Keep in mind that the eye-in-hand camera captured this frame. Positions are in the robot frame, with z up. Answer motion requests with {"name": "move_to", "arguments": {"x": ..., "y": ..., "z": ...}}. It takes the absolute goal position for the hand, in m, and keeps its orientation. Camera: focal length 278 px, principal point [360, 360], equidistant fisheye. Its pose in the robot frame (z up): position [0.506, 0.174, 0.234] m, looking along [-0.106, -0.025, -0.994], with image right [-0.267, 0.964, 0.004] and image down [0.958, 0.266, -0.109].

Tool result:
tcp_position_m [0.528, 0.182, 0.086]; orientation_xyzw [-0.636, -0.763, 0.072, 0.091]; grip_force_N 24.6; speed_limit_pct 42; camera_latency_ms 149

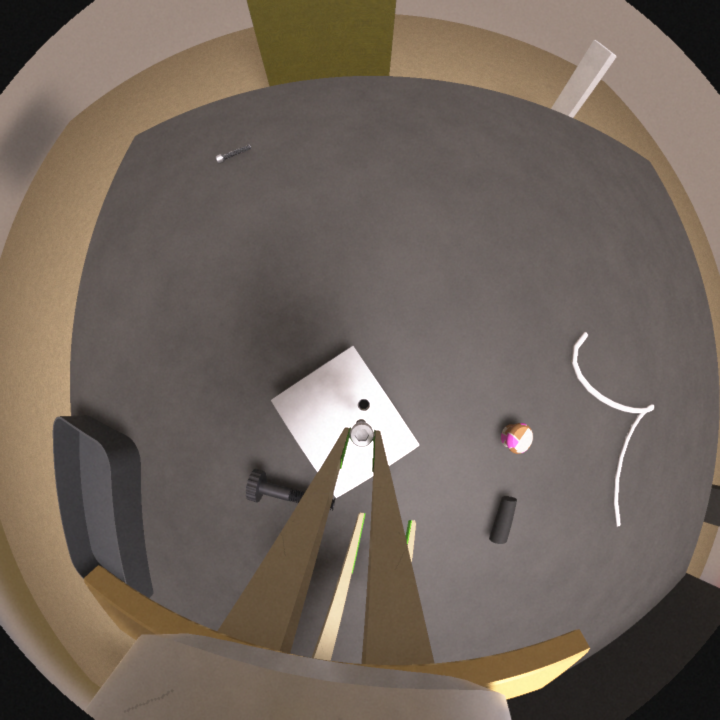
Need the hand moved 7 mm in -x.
{"name": "move_to", "arguments": {"x": 0.521, "y": 0.182, "z": 0.086}}
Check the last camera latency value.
149 ms
